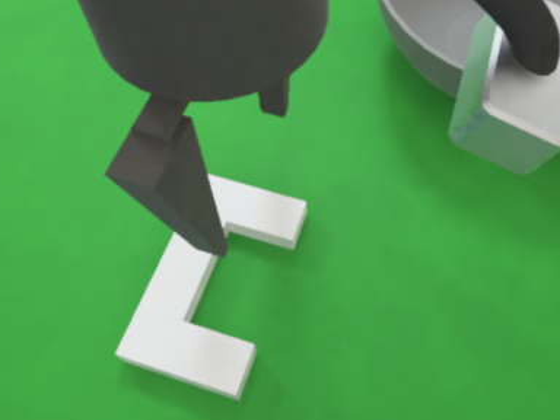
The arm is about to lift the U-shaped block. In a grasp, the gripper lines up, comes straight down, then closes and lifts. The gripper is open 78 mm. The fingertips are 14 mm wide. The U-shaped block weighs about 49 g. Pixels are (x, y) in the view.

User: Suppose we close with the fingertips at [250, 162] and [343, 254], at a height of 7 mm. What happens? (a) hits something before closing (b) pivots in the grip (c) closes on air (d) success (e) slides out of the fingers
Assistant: e
